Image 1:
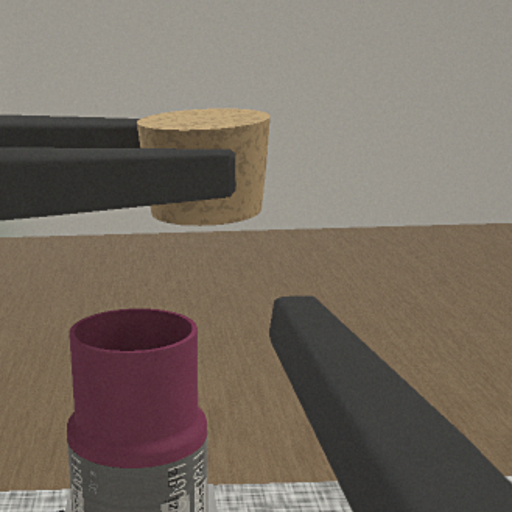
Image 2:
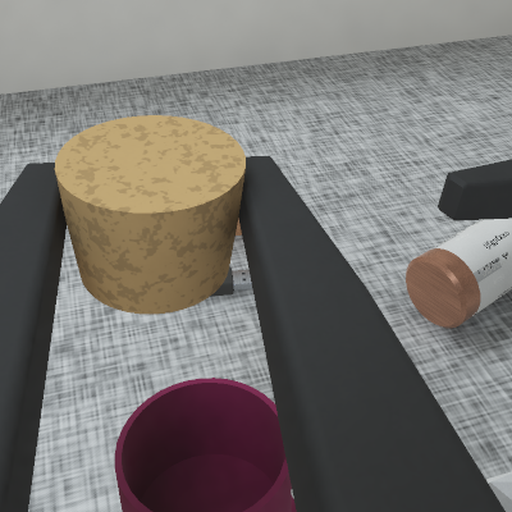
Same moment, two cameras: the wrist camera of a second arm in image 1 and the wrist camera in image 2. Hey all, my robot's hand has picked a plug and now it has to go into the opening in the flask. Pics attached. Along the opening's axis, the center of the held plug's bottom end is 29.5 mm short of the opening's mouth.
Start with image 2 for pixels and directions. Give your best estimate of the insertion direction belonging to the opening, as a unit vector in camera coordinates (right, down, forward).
[-0.01, 0.86, 0.51]
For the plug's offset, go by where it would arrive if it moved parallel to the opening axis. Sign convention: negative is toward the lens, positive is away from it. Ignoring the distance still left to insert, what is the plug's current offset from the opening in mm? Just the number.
18.6
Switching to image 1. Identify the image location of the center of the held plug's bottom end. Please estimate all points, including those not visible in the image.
x=206, y=210
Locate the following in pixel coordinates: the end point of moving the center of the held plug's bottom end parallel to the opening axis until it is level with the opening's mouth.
x=207, y=322
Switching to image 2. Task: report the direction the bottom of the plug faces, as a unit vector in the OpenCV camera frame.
[-0.06, 0.85, 0.52]
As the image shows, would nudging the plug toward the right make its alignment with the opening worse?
No
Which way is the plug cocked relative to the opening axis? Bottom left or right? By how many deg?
left, 3°
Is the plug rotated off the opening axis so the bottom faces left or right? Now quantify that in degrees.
left, 3°
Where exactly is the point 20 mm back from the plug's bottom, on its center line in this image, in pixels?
x=152, y=171
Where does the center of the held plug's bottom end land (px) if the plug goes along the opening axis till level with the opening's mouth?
x=167, y=374
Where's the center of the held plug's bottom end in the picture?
x=155, y=262
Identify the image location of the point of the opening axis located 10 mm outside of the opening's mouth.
x=201, y=409
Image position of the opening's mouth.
x=204, y=445
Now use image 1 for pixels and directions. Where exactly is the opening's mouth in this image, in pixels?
x=133, y=328
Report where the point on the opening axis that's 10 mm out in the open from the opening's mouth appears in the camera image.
x=131, y=291
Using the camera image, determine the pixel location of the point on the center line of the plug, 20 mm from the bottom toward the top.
x=203, y=129
